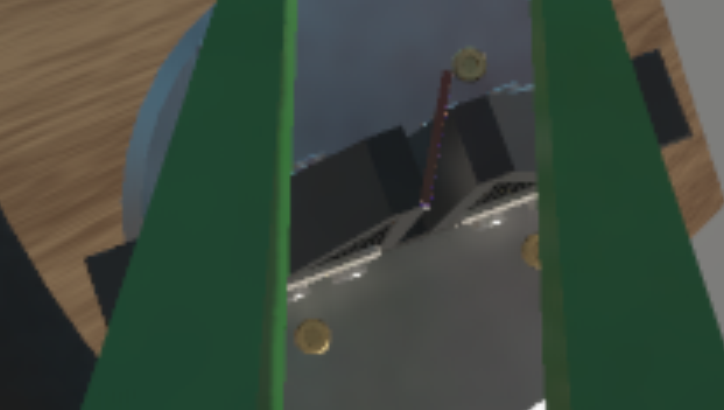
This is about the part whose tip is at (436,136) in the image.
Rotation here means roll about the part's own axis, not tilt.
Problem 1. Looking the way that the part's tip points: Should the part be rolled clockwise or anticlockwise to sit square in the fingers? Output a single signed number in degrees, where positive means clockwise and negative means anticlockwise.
30.3
